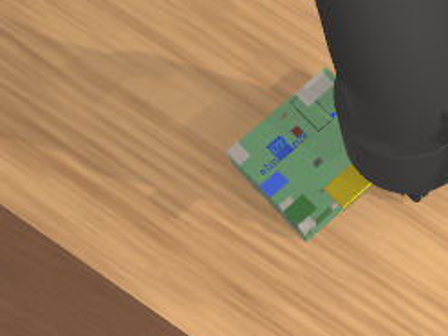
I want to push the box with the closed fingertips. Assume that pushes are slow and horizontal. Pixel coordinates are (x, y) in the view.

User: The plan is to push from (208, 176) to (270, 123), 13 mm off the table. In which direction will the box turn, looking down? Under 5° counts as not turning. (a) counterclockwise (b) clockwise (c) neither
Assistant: b
